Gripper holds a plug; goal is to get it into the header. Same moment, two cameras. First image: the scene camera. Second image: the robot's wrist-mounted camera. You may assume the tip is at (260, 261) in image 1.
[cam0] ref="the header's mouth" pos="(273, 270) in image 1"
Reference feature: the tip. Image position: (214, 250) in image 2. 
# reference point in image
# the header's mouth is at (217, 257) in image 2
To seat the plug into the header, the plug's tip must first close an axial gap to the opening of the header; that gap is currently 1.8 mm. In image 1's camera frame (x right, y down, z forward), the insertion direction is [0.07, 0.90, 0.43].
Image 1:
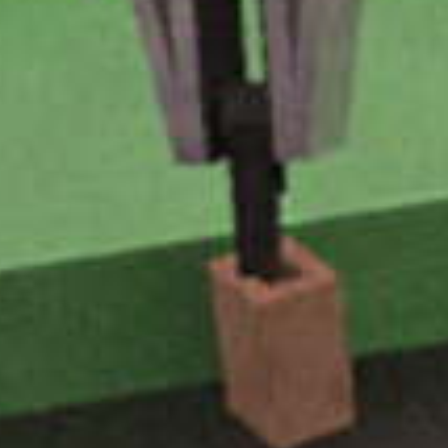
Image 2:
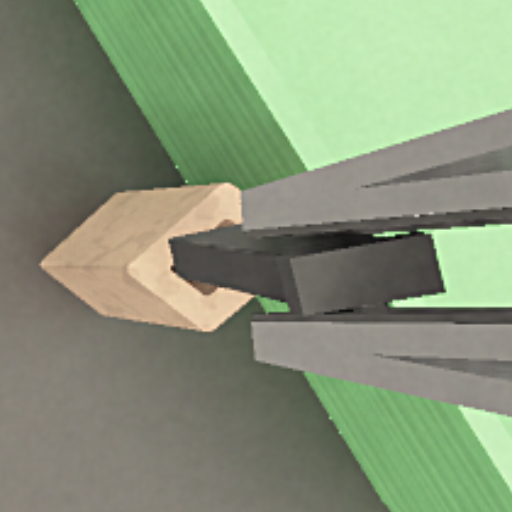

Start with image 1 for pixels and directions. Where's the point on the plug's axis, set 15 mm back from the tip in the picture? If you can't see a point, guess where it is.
(252, 161)

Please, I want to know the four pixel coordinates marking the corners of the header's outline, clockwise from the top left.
(239, 264), (276, 251), (306, 275), (269, 288)

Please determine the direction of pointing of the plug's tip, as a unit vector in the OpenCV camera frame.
[0.02, 0.85, 0.52]

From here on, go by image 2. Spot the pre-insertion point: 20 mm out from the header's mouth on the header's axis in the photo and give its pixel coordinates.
(365, 262)

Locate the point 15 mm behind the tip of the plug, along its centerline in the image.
(301, 264)

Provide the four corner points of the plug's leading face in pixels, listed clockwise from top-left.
(165, 237), (253, 220), (264, 262), (176, 278)

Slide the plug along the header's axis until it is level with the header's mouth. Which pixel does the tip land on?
(203, 249)

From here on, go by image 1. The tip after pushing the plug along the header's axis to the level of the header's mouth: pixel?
(262, 274)

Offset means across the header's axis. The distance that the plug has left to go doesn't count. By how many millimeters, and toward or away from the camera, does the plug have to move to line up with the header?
0.8 mm away from the camera.

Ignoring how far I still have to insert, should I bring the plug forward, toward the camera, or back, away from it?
I should bring it back.

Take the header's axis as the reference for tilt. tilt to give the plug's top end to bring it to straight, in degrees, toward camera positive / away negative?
-6.8°

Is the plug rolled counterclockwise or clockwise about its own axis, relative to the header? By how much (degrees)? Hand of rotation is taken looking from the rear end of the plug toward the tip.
33.5 degrees clockwise

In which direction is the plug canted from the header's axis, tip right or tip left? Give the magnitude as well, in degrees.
2.3 degrees left

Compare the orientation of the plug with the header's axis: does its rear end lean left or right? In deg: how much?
2.3 degrees right

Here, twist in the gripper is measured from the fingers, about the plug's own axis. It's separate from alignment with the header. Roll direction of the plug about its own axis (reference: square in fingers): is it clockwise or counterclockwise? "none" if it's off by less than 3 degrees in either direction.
Counterclockwise

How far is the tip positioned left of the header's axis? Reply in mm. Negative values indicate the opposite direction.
+1.4

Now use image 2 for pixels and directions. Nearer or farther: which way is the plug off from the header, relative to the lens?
Nearer

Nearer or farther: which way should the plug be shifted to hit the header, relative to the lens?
Farther
